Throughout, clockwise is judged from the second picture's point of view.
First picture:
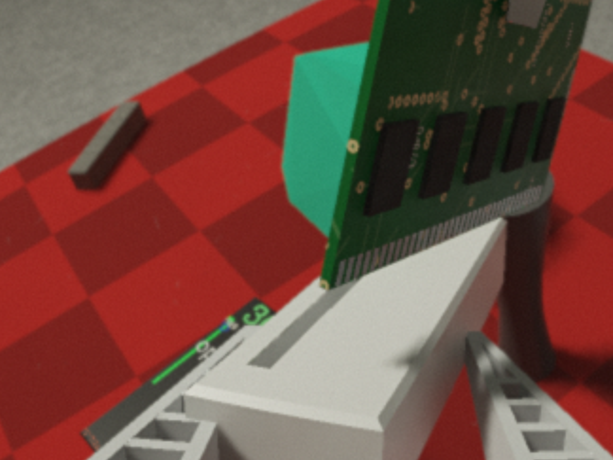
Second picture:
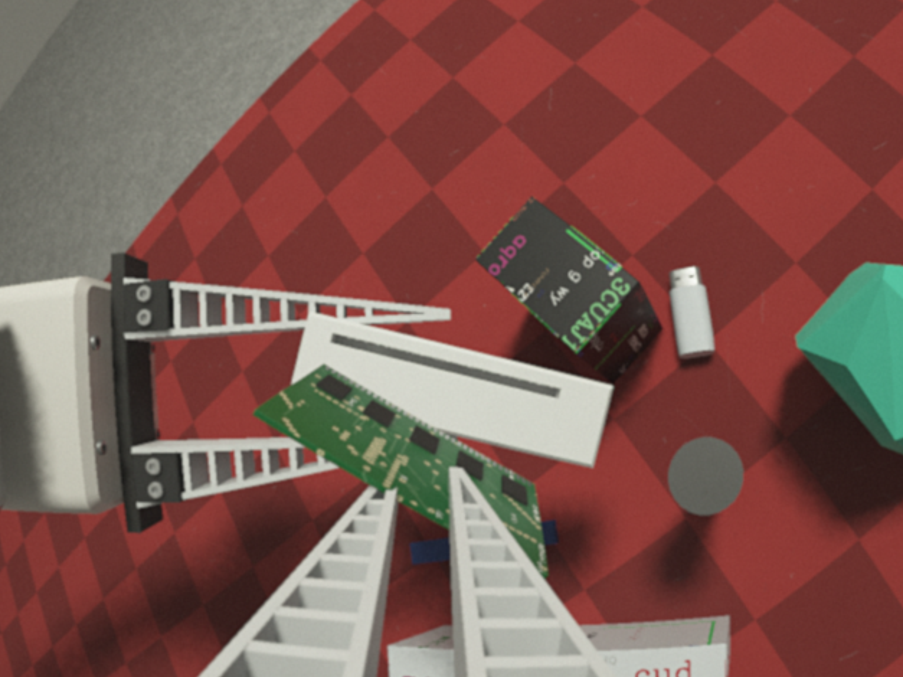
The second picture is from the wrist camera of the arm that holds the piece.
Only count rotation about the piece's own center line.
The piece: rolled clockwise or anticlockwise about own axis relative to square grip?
Clockwise
